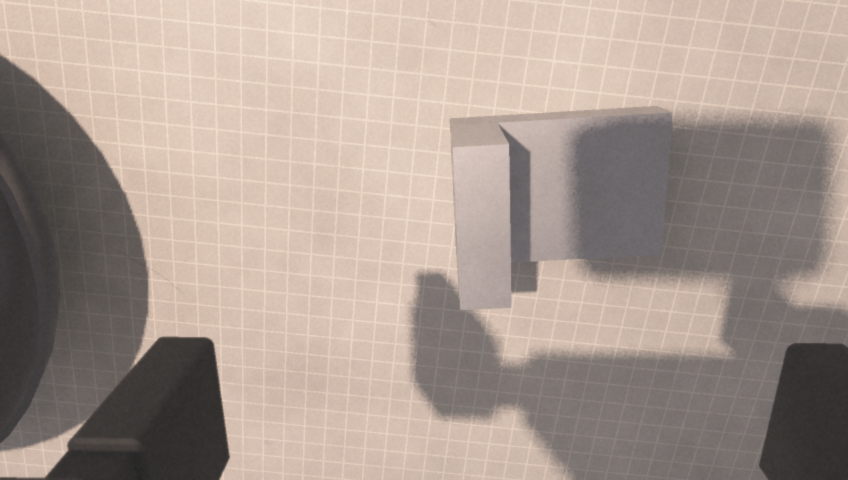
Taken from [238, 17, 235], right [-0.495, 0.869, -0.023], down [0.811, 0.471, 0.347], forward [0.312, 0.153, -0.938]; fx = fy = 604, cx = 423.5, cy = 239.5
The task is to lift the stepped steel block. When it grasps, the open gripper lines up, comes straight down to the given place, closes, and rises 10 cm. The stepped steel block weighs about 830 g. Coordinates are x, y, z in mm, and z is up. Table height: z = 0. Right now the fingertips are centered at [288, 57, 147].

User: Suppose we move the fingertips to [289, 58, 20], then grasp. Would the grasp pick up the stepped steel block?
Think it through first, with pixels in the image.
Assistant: Open fingertips: [337, 200] and [591, 201]
Their height above the table: 20 mm
Way in: clear.
The fingers overlap it by 35 mm from their tips.
Width at the pads: 17 mm
Once gripped, the pads press on it head-on.
Weight: about 830 g
Center of mass: [532, 194], 21 mm horizontally from the middle of where it's gripped
The pads can hold that.
Answer: Yes

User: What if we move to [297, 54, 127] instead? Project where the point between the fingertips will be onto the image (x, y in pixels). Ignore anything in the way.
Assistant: [447, 368]

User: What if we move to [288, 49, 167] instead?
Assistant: [458, 465]

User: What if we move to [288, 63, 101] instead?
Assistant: [496, 300]
